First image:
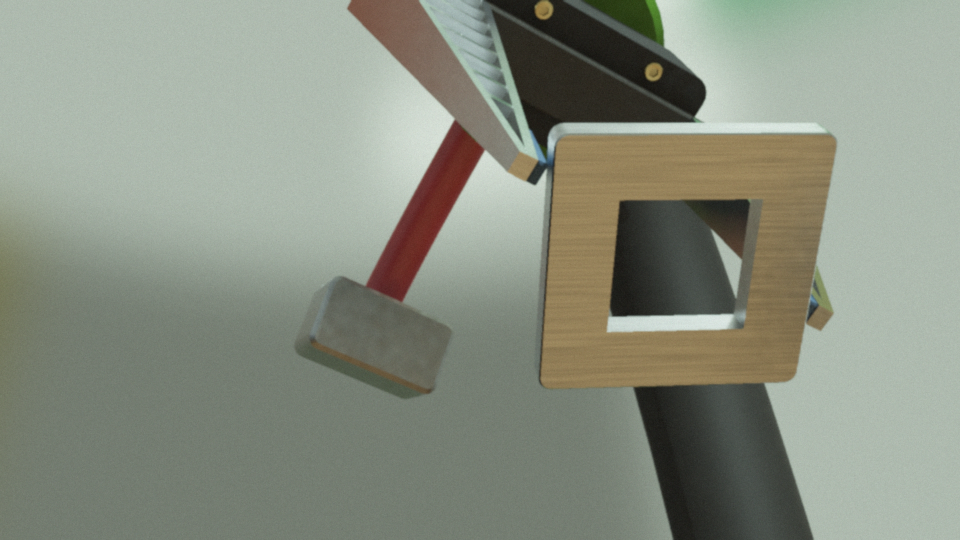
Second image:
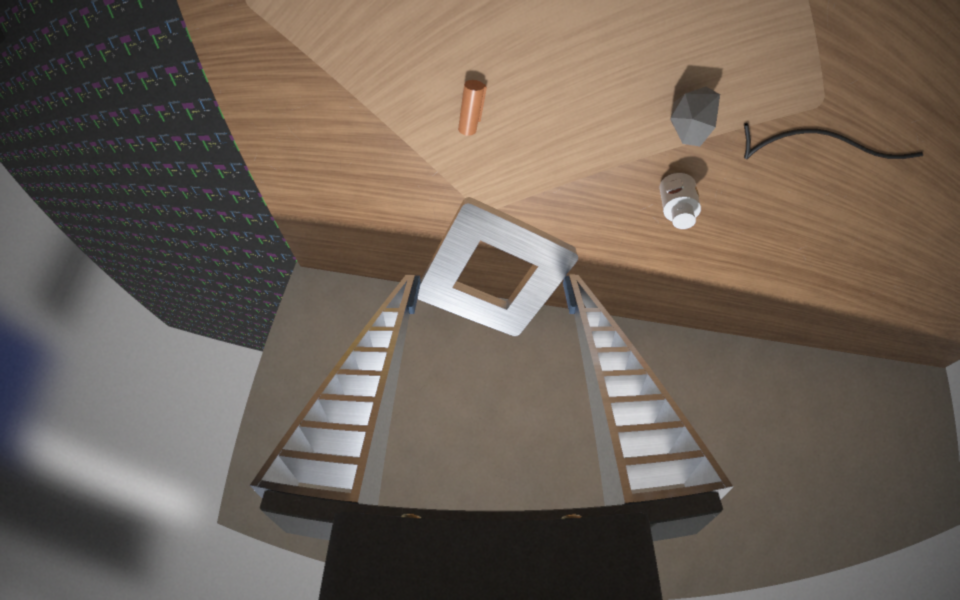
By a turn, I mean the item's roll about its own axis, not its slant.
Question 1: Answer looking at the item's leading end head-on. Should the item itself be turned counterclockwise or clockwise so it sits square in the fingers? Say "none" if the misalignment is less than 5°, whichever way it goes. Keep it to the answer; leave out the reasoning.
clockwise
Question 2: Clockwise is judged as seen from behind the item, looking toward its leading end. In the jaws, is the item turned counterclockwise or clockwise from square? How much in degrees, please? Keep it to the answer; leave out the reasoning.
clockwise, 28°
